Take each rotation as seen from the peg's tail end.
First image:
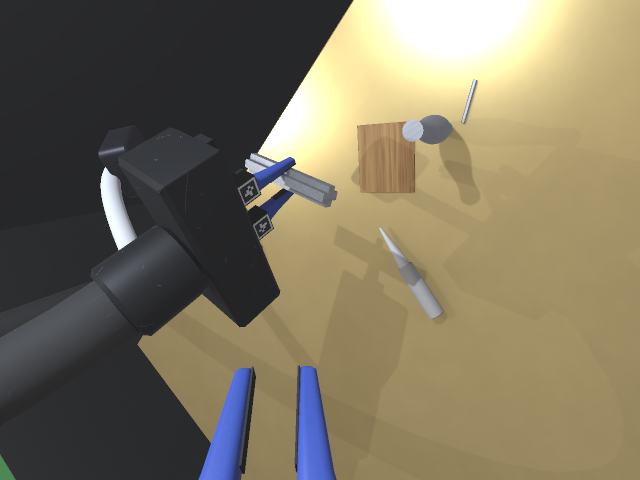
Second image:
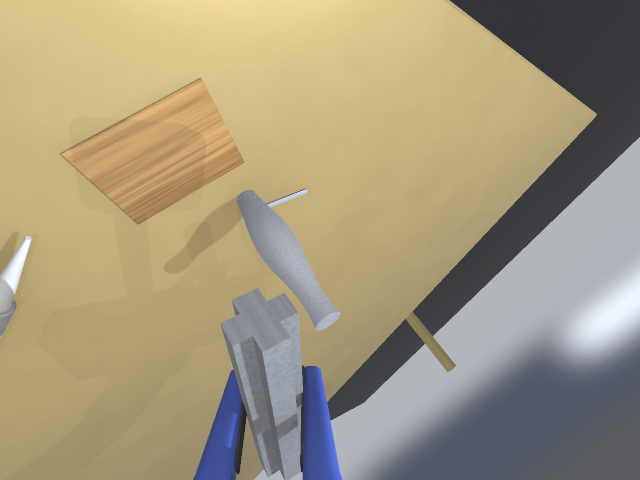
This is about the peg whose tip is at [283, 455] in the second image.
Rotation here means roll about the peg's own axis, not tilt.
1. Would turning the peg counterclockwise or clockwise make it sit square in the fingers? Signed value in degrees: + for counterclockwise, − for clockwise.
-31
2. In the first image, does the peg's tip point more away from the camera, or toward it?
toward
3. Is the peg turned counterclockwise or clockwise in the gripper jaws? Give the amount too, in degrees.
counterclockwise, 31°
